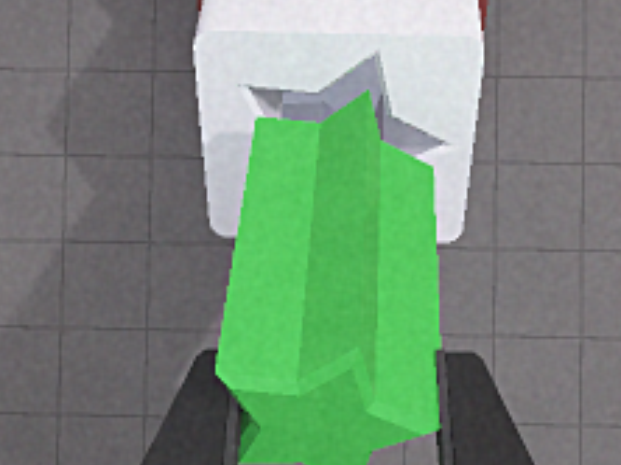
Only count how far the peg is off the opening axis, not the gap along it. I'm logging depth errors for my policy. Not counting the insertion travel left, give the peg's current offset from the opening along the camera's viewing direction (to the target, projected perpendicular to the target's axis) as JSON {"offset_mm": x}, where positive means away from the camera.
{"offset_mm": -0.7}

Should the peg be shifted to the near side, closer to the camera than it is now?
No
